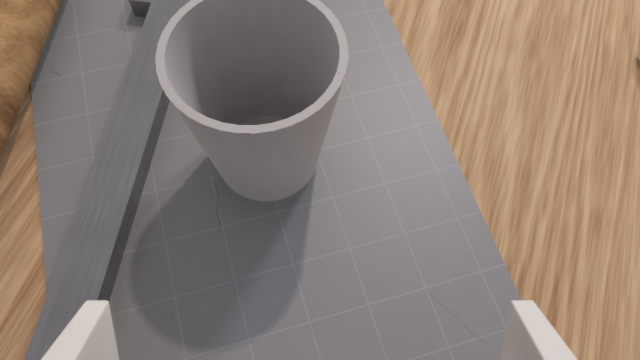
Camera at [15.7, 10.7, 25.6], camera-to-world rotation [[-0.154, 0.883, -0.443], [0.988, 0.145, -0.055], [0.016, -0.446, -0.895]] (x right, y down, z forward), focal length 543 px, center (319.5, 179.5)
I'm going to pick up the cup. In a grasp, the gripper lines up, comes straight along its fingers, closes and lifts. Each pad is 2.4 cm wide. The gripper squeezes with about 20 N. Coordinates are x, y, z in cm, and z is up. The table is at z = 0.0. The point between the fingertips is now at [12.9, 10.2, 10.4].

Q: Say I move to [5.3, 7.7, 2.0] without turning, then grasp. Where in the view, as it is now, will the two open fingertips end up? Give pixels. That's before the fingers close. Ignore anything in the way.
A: [173, 199] and [396, 200]

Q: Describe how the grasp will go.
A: A finger catches its edge, and pushes it aside.
